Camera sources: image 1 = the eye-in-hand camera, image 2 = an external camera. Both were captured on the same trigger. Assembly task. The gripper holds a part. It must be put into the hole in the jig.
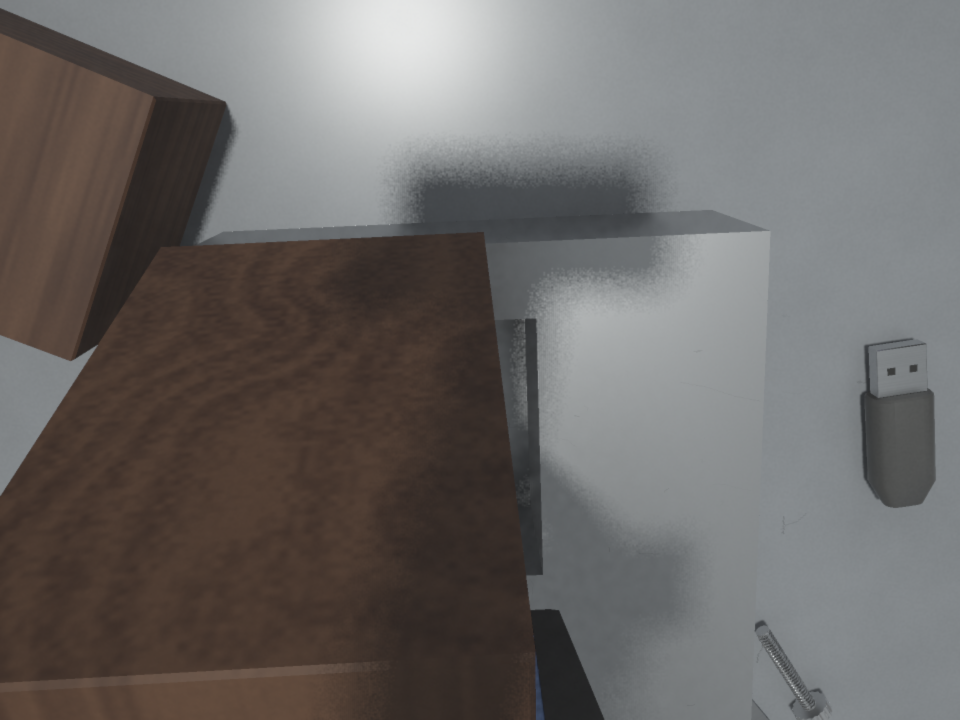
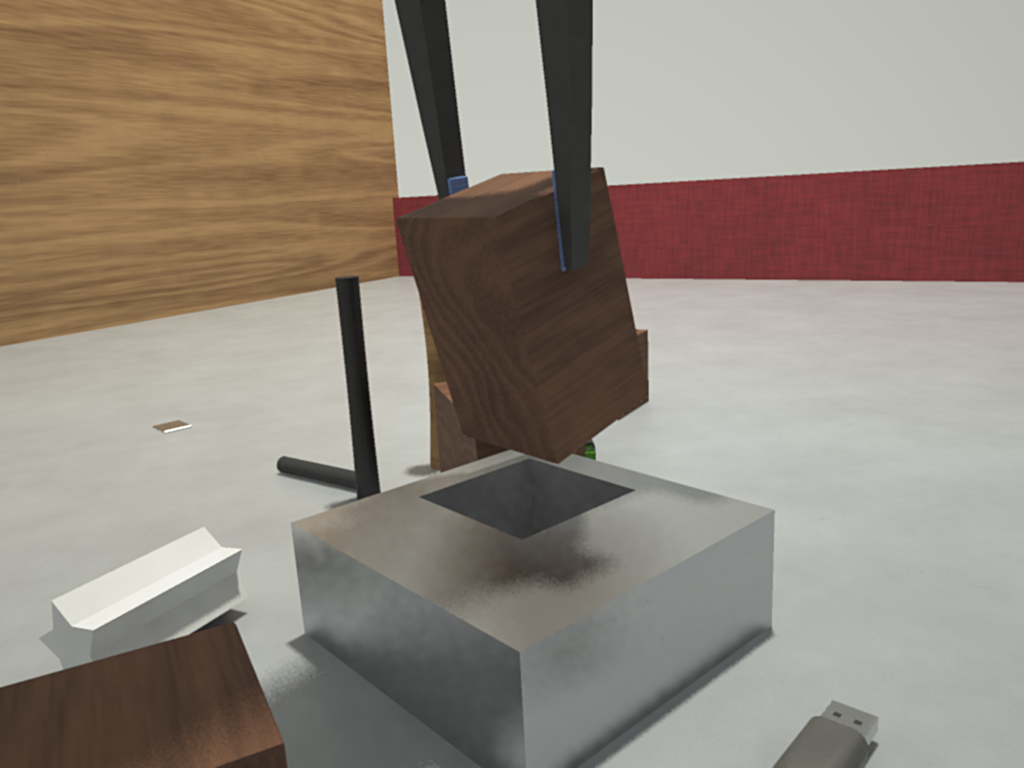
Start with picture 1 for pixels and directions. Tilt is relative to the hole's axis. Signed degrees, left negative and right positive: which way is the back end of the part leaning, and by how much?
+5°

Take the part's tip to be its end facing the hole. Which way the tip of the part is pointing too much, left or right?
It points too much to the left.

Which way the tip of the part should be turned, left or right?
It should be turned to the right.

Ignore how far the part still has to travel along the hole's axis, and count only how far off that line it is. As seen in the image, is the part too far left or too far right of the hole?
Too far left

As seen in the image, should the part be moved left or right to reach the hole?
Right

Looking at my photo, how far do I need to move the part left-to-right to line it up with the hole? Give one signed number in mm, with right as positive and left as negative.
+15 mm

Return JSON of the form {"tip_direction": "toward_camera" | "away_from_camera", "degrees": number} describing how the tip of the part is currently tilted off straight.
{"tip_direction": "toward_camera", "degrees": 15}

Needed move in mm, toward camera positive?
-20 mm

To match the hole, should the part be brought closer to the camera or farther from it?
Farther

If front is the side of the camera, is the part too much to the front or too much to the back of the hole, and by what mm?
Too much to the front, 20 mm.
